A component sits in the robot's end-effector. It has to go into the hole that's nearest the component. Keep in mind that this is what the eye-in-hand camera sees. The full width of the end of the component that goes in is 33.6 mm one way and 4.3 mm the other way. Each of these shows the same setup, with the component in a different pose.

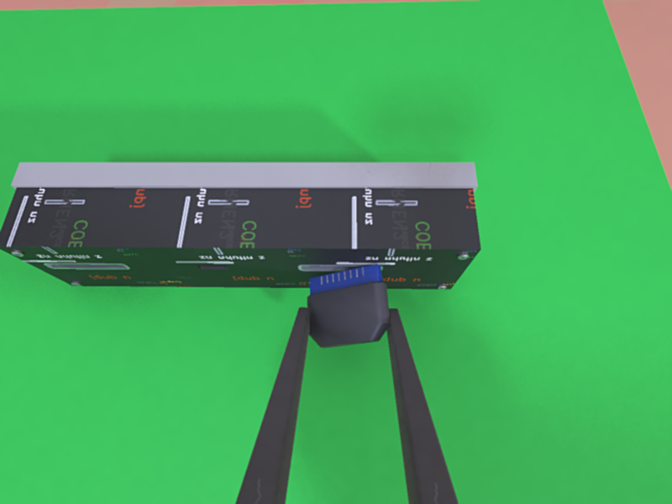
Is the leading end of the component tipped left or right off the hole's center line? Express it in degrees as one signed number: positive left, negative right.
5

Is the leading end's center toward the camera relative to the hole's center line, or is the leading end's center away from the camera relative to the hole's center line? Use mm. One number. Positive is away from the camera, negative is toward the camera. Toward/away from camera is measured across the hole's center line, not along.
2.0

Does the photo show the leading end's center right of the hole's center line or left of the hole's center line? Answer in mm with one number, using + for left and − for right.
-1.5

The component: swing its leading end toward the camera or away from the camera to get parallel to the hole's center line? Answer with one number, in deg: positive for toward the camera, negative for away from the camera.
-4
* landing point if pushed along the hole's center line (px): [343, 269]

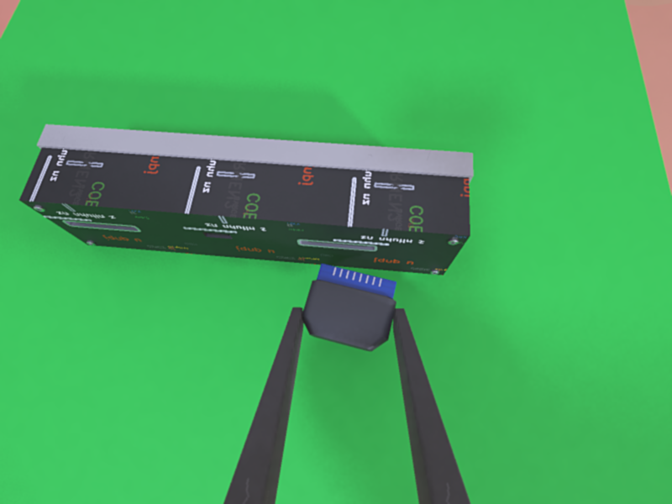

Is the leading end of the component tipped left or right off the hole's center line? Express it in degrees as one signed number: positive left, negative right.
-9

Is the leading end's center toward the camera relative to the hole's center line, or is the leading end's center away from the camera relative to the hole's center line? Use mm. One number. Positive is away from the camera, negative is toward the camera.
-2.6

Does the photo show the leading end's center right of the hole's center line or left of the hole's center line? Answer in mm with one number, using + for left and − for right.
-10.6

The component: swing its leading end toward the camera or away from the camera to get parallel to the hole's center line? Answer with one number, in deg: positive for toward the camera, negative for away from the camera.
0
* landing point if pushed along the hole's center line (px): [360, 245]
